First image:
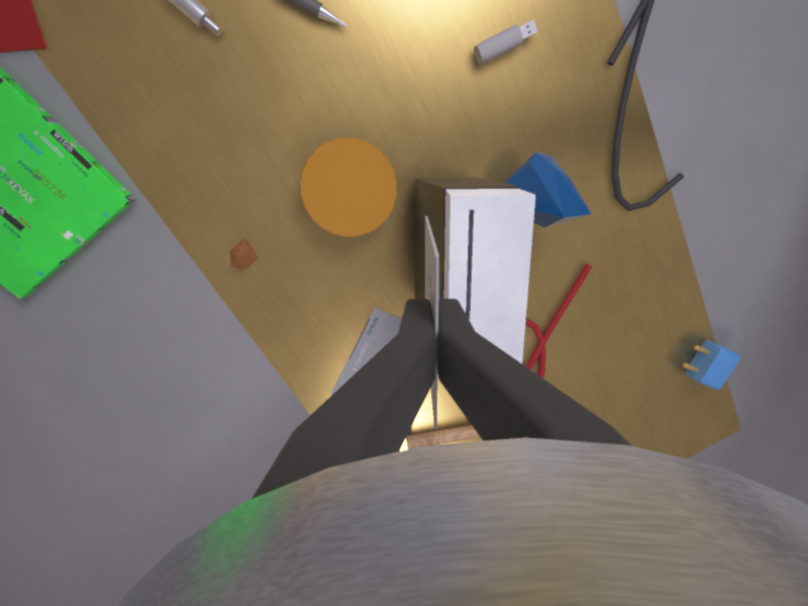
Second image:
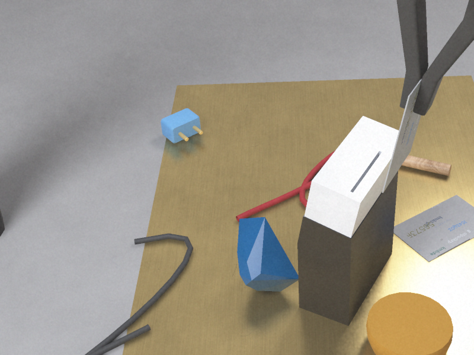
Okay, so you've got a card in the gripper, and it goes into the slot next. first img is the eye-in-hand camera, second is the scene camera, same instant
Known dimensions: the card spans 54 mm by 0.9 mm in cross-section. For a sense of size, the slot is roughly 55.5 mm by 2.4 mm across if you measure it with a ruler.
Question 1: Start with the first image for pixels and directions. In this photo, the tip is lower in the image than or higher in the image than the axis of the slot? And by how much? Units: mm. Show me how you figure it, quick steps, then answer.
Tip at (426, 273), slot at (469, 266)
Gap along the axis ≈ 10.5 mm
Pushed straight in, it lands at (425, 268)
Its miss has a component of 2.0 px toward the bottom of the picture
Scale that way ≈ 1.97 px/mm
Offset = 2.0 / 1.97 = 1.0 mm
Answer: 1.0 mm lower

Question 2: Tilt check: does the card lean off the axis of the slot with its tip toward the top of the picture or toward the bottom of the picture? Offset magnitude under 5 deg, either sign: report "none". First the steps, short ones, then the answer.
Tip at (426, 273)
50 mm back along its center line: (430, 308)
If it were straight, that would be at (428, 309)
The difference has a component of 1.4 px toward the top of the picture
At about 2.59 px/mm, that's 1.4 / 2.59 = 0.5 mm
Its back end leans asin(0.5 / 50) = 1° that way, so its tip points toward the bottom of the picture
Answer: none

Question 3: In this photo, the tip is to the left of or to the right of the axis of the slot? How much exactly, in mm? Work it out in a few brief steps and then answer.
Tip at (426, 273), slot at (469, 266)
Gap along the axis ≈ 10.5 mm
Pushed straight in, it lands at (425, 268)
Its miss has a component of 43.8 px to the left
Scale that way ≈ 2.03 px/mm
Offset = 43.8 / 2.03 = 21.6 mm
Answer: 21.6 mm left

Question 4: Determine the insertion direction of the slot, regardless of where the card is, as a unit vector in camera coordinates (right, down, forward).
[0.03, -0.32, 0.95]

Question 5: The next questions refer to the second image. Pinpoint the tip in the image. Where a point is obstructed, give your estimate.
(396, 171)

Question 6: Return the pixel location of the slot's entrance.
(366, 171)

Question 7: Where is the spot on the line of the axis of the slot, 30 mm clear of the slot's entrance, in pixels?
(374, 140)

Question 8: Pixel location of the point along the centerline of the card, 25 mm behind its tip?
(403, 145)

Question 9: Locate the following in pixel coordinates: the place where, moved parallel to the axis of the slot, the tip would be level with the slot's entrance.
(393, 182)
